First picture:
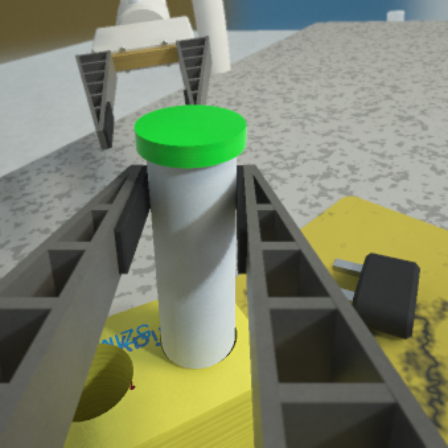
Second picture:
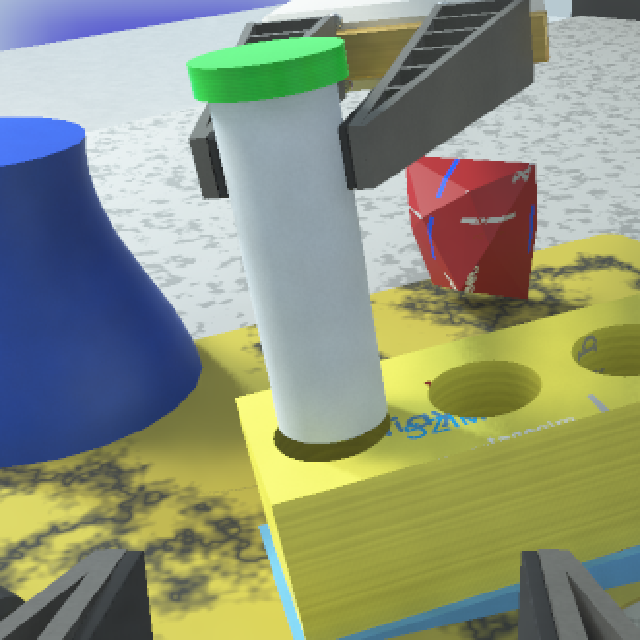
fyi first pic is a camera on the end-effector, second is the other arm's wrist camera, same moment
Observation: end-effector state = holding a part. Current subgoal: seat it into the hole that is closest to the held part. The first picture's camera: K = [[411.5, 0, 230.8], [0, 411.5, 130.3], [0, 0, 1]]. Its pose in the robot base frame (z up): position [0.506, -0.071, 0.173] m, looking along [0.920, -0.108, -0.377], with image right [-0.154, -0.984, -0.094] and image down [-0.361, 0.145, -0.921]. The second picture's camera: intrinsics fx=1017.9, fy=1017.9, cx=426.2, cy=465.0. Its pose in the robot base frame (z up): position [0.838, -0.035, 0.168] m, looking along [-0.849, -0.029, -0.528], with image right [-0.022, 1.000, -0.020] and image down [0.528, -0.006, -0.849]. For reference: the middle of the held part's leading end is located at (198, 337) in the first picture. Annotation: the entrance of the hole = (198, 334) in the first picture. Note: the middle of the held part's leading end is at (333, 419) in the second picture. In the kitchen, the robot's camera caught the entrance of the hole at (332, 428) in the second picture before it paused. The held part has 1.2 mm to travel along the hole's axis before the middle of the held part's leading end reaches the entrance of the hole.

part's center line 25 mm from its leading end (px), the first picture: (196, 284)
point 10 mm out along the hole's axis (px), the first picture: (198, 313)
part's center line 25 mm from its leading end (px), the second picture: (316, 325)
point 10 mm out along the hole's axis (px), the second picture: (325, 393)
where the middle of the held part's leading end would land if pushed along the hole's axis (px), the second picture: (334, 423)
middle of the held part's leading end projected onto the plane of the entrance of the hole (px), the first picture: (198, 339)
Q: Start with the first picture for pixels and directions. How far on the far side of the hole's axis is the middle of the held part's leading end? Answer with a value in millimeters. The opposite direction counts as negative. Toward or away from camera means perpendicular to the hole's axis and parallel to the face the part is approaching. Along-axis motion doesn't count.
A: -2.4
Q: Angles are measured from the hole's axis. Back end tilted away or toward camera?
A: toward
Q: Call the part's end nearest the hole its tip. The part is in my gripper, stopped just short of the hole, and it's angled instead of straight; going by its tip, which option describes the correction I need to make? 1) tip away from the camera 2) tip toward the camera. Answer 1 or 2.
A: 2
